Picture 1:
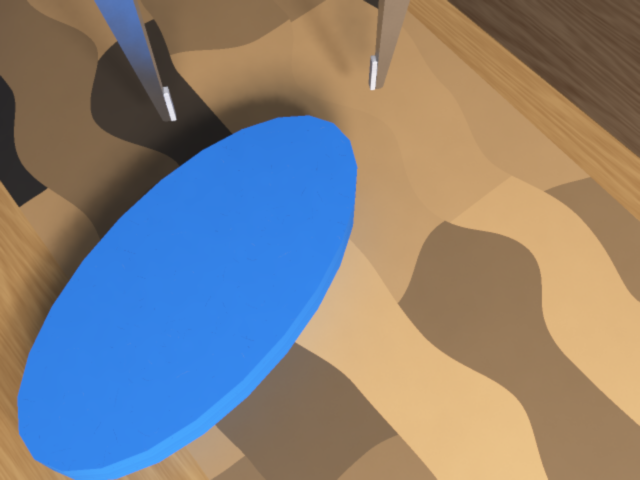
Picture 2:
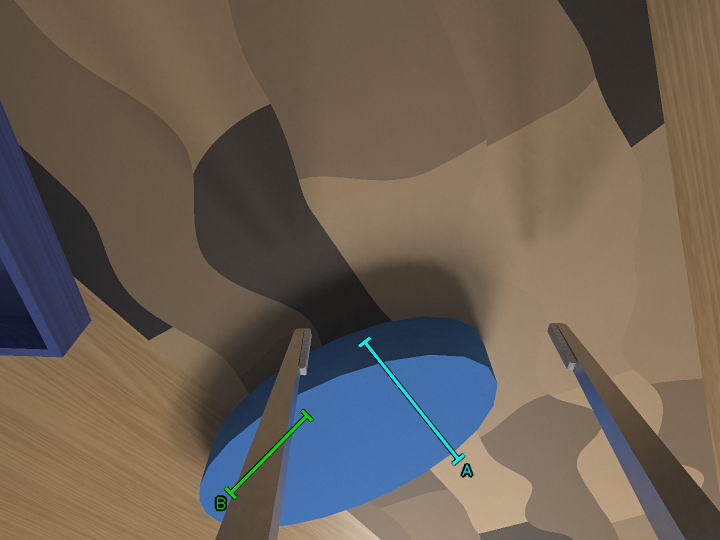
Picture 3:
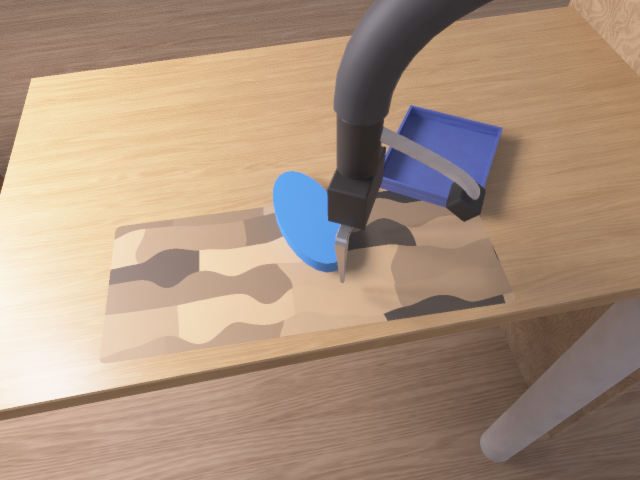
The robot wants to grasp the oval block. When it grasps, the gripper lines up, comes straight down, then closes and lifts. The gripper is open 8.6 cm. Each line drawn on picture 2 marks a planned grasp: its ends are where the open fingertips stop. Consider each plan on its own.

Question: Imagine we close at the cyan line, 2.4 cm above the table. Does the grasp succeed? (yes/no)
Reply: no

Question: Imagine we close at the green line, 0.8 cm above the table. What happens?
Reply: A finger hits the oval block on the way in.
